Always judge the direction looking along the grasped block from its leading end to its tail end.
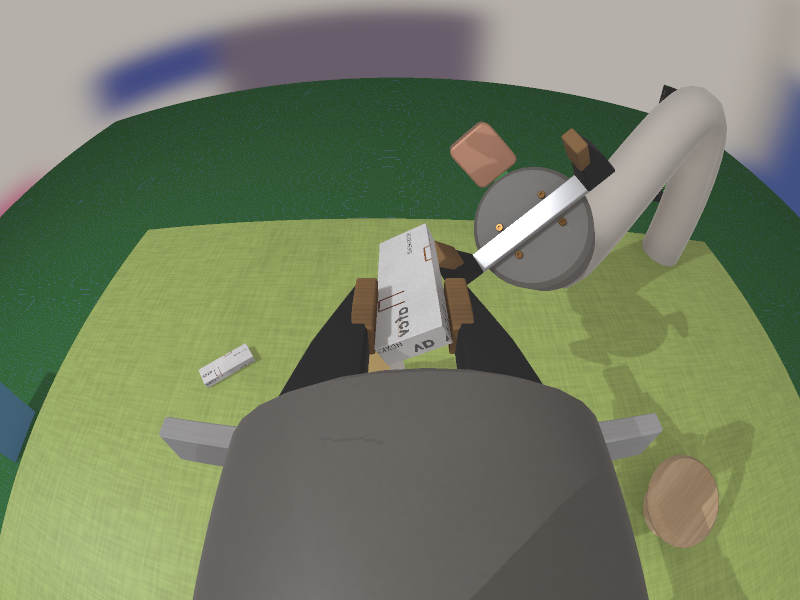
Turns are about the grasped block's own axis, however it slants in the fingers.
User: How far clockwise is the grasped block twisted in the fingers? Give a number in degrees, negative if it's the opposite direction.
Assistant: 27
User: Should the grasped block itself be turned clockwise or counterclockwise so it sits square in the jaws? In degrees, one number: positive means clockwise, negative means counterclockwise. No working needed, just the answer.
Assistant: -27
